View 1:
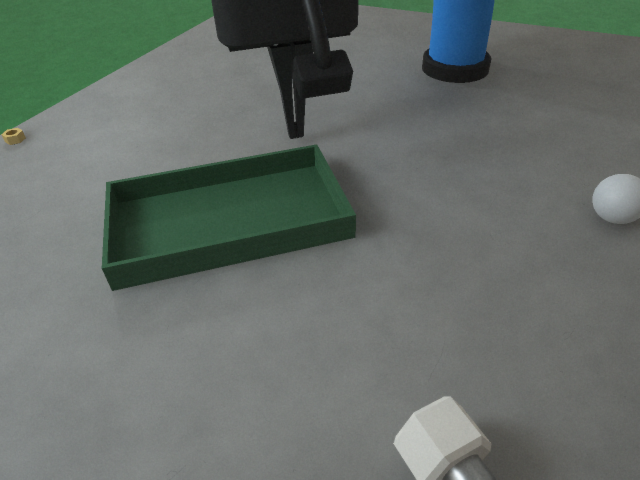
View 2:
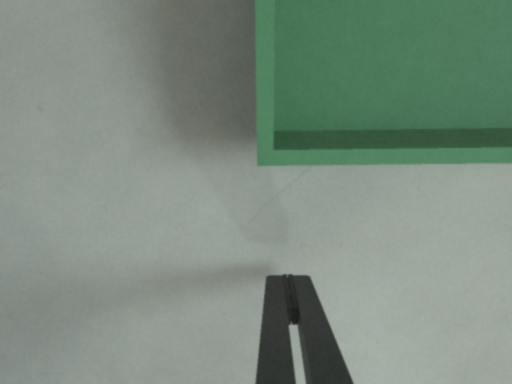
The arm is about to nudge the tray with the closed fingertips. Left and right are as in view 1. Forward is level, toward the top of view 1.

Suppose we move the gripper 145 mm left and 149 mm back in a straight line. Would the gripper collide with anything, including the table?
Yes
